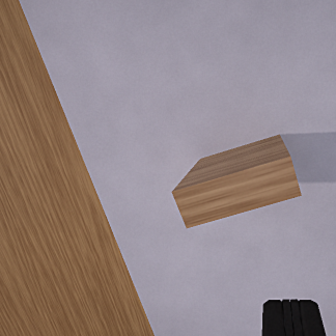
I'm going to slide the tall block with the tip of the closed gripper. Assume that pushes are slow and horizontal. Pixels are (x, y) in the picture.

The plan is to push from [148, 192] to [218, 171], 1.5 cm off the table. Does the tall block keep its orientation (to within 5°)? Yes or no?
Yes
